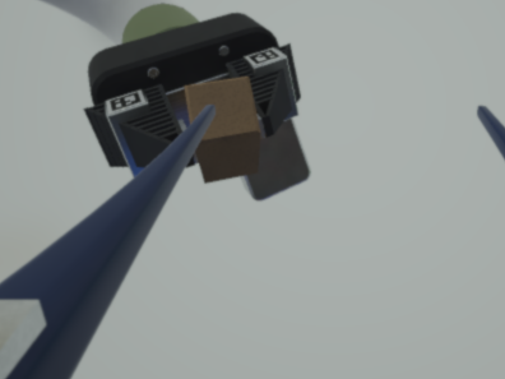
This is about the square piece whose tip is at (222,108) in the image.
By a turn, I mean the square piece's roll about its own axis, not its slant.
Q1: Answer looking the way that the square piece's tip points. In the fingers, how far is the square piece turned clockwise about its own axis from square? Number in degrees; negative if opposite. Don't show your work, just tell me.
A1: -11.8
